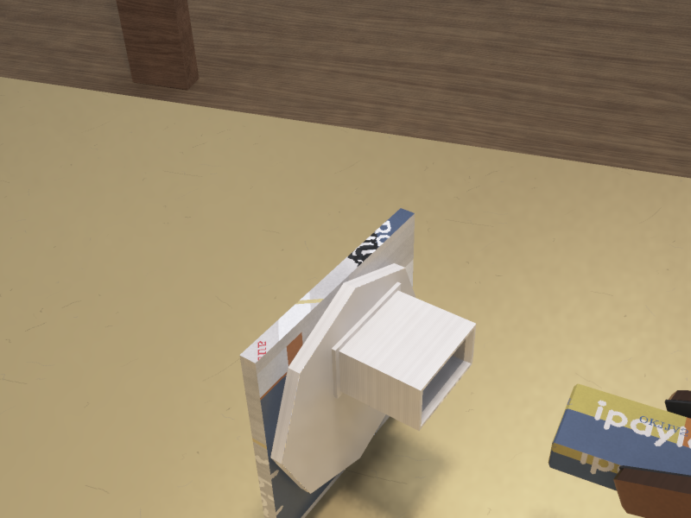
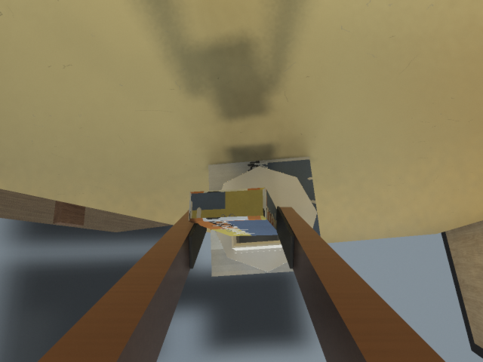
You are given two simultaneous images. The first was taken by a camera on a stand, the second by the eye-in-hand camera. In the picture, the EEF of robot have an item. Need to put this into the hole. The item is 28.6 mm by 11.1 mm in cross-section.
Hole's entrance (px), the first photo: (448, 376)
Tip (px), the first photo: (561, 423)
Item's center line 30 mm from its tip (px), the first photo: (658, 455)
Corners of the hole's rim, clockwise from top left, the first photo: (471, 335), (468, 362), (424, 418), (425, 391)
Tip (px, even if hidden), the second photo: (255, 225)
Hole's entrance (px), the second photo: (257, 232)
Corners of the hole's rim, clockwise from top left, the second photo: (235, 224), (278, 221), (280, 240), (236, 243)
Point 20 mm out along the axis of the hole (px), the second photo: (257, 228)
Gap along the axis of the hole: 40.7 mm
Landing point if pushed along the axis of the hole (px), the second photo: (256, 233)
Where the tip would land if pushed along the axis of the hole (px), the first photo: (449, 372)
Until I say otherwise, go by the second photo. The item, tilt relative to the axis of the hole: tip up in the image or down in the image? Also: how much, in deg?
Up, 1°
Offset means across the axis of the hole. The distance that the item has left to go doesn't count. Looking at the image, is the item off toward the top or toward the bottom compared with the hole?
It's off toward the bottom of the image.
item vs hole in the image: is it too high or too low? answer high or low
low
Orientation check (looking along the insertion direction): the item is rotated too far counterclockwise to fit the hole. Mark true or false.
False
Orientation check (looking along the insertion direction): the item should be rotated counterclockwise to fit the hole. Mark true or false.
True
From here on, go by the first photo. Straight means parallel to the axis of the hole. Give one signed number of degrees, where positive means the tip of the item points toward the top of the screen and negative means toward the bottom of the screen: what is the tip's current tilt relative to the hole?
-7
